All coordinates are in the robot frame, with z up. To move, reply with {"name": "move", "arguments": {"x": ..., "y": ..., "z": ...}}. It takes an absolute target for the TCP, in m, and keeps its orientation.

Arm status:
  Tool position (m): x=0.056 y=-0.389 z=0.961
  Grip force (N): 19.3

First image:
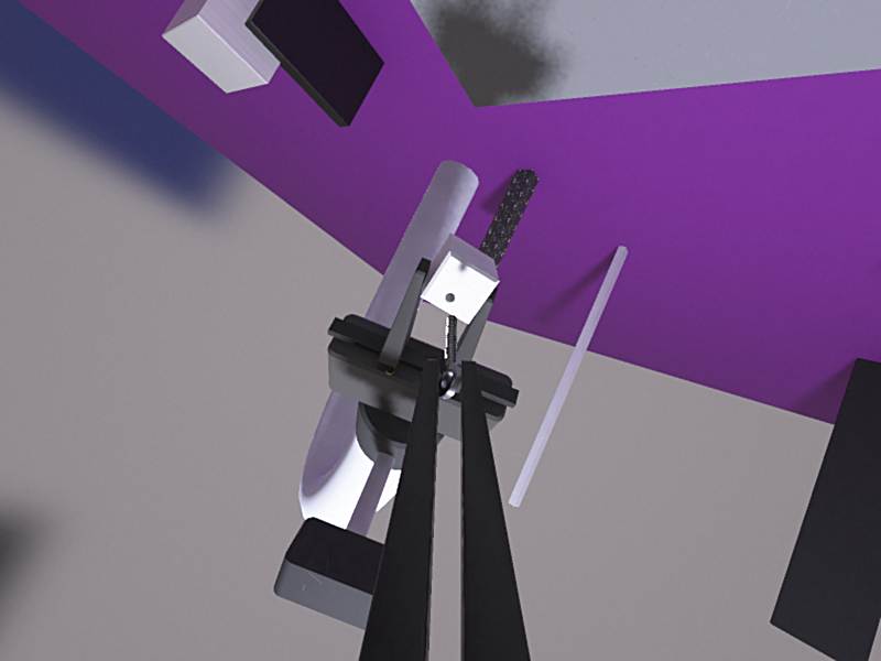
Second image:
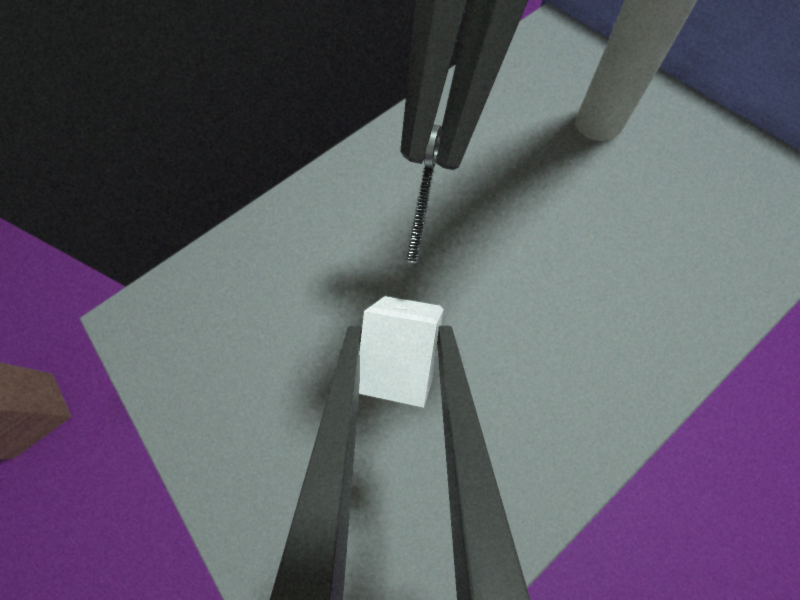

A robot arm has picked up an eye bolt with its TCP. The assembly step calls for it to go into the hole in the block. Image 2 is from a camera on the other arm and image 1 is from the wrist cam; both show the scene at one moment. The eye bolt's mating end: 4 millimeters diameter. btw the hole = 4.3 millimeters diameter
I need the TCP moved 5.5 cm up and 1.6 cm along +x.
{"name": "move", "arguments": {"x": 0.072, "y": -0.389, "z": 1.016}}
